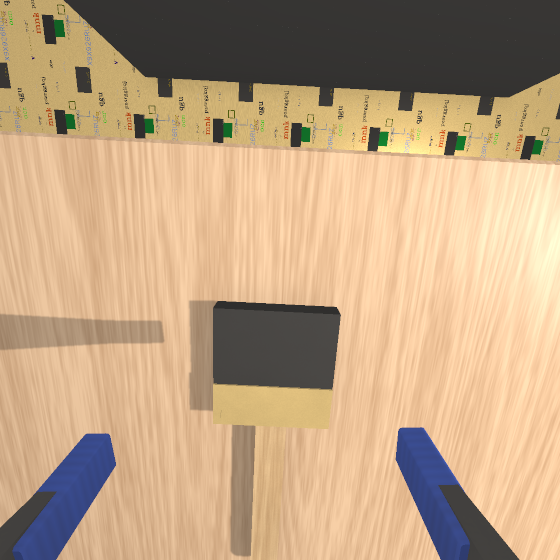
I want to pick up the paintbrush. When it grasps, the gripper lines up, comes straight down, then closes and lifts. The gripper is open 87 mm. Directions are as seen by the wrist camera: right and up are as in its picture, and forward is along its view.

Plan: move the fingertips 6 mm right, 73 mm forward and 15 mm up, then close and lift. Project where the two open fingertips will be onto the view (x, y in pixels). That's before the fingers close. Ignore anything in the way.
(199, 346) and (354, 343)

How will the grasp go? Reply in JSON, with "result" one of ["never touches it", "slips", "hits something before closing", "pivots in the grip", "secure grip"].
{"result": "secure grip"}
